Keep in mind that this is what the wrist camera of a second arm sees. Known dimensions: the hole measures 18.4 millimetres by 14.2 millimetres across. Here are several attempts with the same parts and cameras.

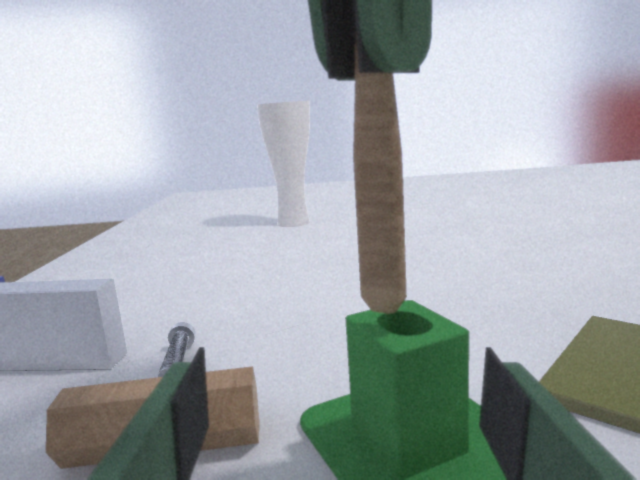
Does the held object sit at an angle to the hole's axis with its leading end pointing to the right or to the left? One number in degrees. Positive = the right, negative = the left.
0
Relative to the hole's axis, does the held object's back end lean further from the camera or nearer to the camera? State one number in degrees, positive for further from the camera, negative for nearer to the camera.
0
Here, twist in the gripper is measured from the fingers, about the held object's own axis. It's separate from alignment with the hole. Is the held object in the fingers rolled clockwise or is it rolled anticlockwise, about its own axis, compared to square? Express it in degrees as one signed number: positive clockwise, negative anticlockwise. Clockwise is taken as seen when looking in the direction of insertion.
-20

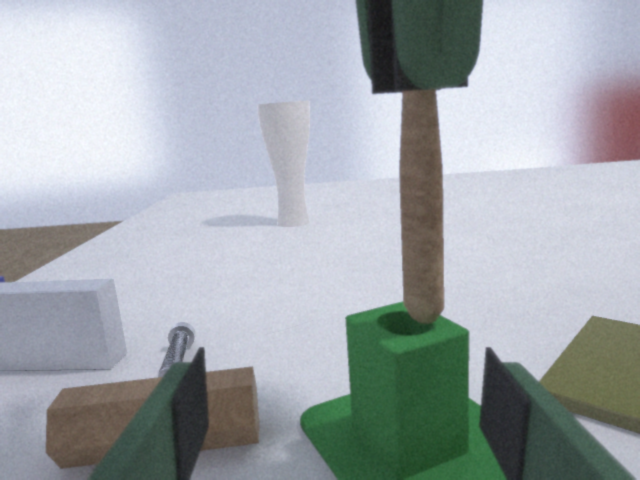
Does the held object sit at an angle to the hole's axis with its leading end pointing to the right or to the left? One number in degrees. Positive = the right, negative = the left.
0
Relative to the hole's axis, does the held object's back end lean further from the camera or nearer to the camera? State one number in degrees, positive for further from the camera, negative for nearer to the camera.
0
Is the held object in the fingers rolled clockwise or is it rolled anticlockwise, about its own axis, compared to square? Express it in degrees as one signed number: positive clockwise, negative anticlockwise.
0

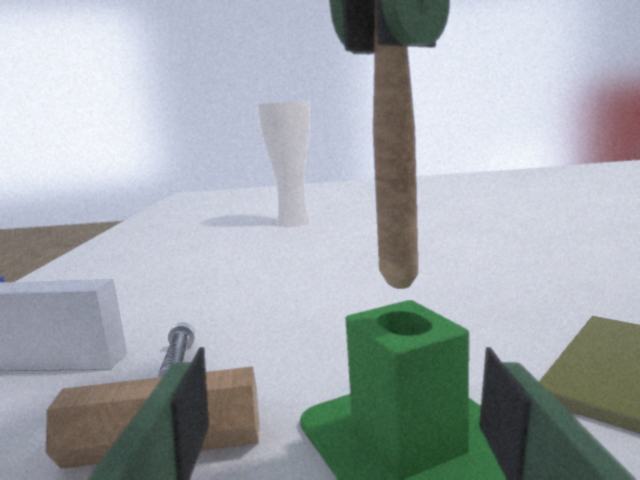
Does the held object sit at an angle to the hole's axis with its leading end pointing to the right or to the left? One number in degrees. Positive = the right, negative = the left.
0
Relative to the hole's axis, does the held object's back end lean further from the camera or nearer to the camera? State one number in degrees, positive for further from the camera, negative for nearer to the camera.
-2
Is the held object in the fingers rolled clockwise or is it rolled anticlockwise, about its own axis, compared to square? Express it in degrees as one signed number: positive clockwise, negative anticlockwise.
21

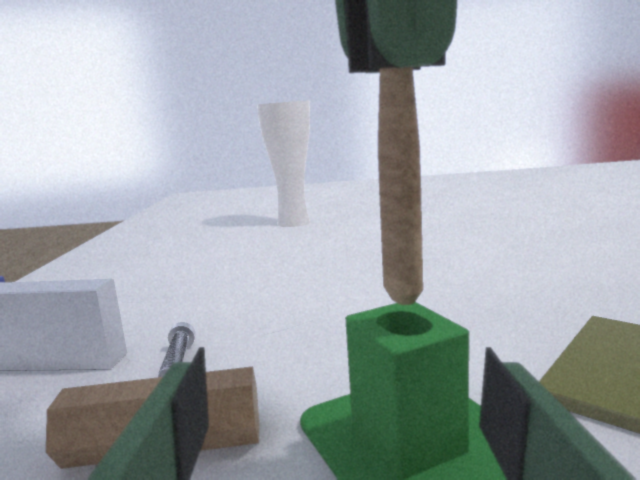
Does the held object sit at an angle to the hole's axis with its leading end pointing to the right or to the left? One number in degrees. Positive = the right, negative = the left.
0
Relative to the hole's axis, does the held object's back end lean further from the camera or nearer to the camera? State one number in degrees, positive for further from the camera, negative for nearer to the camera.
0
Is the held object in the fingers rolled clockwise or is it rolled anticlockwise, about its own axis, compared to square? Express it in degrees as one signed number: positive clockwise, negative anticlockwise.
0

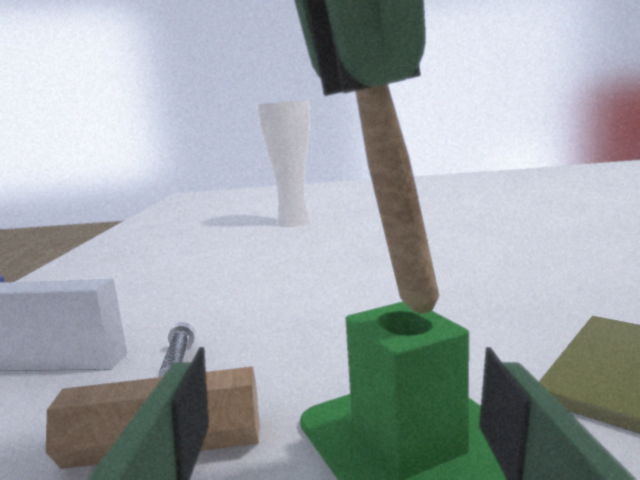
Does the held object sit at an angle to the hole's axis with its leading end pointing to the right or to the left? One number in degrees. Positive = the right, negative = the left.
10
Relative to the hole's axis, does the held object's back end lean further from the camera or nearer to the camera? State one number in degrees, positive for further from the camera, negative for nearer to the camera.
-5
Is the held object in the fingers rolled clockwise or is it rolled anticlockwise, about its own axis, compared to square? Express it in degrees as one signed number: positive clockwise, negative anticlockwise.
0

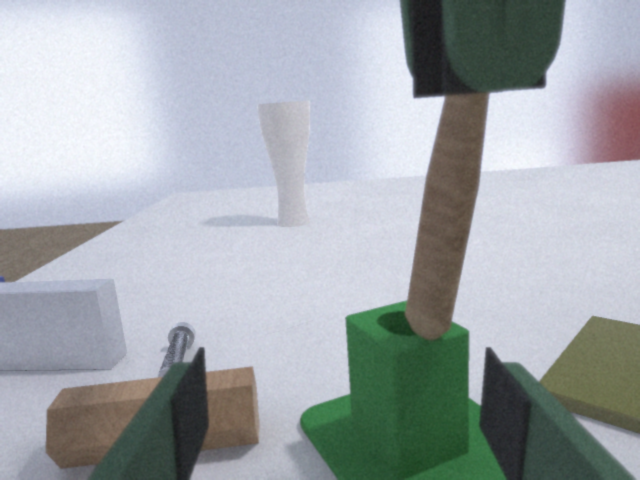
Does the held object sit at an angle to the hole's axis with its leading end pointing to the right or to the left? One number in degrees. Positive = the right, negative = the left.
-9
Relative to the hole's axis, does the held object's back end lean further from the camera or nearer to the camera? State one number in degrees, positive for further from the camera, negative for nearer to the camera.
-10
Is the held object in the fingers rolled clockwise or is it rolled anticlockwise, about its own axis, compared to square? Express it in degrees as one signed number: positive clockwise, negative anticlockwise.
-26
